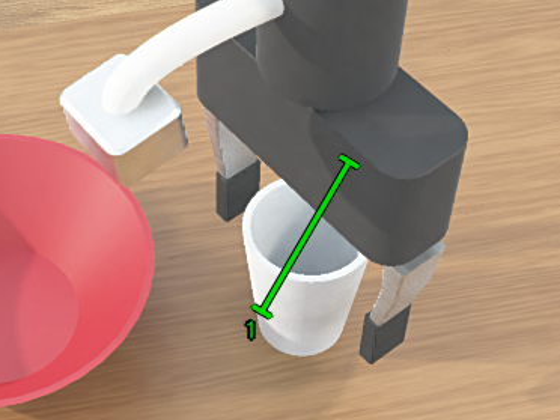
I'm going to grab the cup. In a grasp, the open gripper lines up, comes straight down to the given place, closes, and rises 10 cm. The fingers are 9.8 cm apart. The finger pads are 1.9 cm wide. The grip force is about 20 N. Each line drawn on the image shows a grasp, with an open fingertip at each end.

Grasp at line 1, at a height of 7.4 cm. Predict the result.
It's held firmly, and lifts cleanly.
